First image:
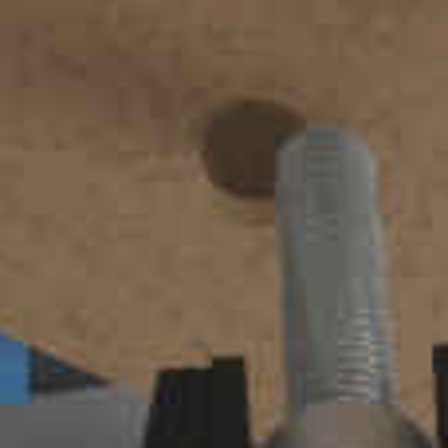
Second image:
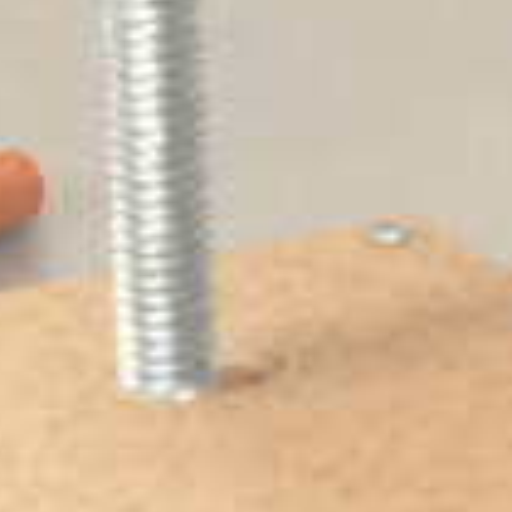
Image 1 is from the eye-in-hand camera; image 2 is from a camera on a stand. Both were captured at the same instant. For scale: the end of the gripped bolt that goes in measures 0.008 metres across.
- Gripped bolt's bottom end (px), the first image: (324, 165)
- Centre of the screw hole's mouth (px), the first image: (250, 163)
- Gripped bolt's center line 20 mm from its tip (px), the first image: (333, 293)
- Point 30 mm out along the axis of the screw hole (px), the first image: (232, 370)
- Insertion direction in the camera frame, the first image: [0.10, -0.40, 0.91]
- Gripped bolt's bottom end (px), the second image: (169, 383)
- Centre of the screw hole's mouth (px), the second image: (213, 364)
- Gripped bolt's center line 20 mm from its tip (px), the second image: (159, 148)
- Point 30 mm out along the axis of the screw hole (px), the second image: (206, 6)
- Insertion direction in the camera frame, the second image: [0.00, 0.96, 0.27]
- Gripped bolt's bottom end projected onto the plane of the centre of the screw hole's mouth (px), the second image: (169, 387)
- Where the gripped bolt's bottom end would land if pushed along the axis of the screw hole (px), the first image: (324, 163)
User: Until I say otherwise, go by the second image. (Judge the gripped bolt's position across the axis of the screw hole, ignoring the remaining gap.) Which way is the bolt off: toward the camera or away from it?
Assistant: Toward the camera, 4.7 mm.
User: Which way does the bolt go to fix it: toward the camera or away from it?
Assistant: Away from the camera, 4.7 mm.
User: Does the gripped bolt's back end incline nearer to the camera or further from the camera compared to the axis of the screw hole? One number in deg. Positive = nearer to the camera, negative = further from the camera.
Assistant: 3
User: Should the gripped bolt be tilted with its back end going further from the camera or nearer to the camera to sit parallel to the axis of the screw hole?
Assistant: Further
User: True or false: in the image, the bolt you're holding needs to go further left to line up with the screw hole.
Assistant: False
